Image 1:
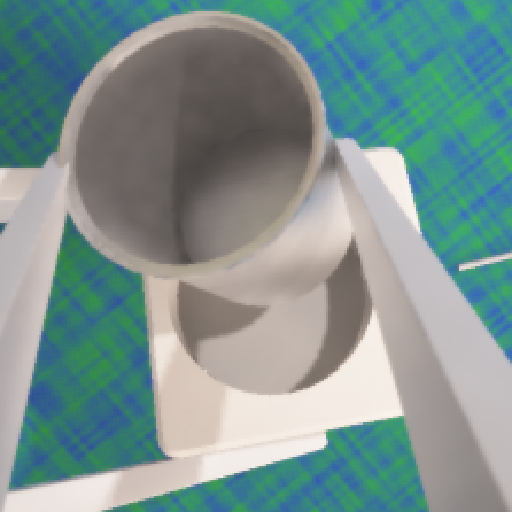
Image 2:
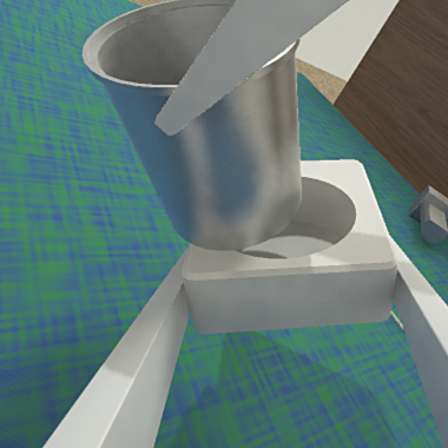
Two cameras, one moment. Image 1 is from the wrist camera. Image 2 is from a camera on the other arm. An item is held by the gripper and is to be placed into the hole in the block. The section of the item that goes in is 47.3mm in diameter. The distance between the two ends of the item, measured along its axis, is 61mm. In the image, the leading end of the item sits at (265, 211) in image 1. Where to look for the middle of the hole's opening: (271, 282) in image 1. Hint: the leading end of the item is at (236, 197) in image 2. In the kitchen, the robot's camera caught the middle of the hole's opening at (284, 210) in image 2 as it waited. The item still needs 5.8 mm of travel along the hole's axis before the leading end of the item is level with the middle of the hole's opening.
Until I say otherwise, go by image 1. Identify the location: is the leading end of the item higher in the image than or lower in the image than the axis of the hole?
Higher
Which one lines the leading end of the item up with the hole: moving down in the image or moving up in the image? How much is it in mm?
17 mm down
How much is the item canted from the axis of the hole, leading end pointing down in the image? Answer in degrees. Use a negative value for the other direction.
1
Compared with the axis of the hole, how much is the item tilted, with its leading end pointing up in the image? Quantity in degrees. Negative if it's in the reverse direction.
-1
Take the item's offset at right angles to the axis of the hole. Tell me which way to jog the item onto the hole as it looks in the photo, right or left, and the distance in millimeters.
Right, 2 millimeters
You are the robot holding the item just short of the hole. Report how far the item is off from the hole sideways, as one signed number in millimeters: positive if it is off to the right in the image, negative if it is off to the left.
-2 mm
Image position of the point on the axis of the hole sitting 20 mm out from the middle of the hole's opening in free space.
(271, 268)
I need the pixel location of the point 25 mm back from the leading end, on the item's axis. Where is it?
(238, 185)
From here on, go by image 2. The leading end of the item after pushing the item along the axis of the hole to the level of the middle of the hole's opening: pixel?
(238, 210)
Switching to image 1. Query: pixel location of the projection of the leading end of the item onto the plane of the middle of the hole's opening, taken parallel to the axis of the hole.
(265, 216)
